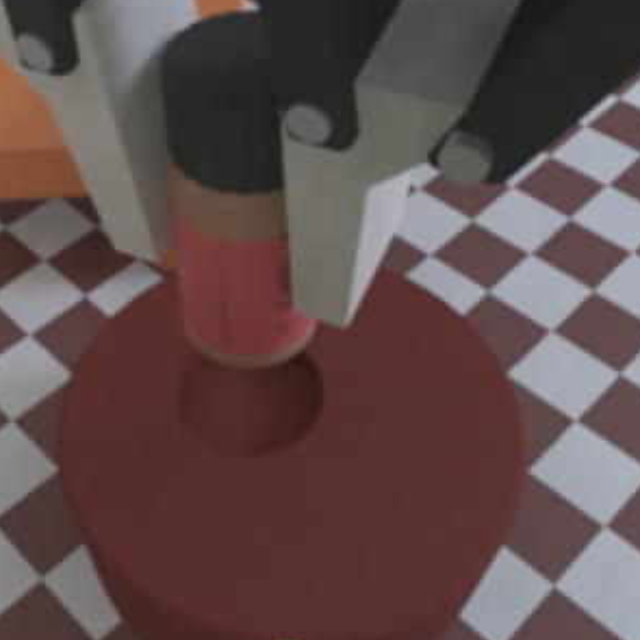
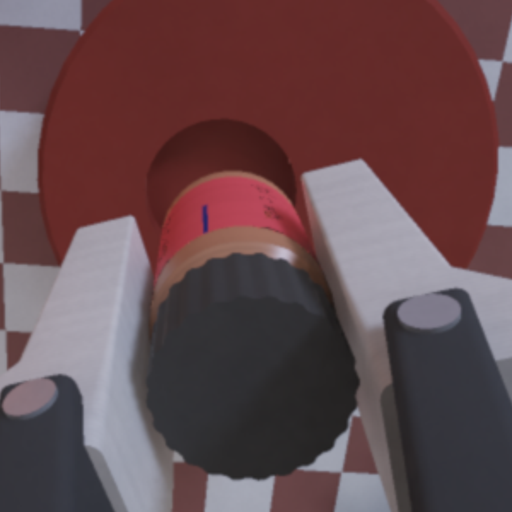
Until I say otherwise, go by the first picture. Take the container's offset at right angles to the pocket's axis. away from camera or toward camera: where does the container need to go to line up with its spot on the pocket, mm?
away from camera, 1.1 mm
